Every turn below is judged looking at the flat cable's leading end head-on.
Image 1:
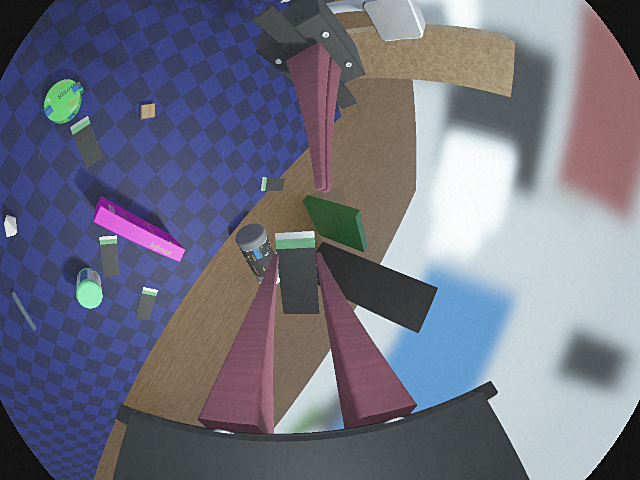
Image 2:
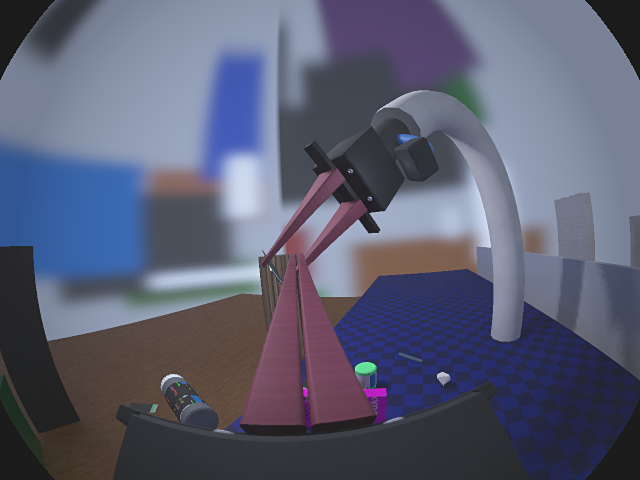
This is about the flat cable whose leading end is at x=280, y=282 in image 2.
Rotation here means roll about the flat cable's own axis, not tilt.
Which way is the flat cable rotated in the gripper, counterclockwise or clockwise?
Clockwise
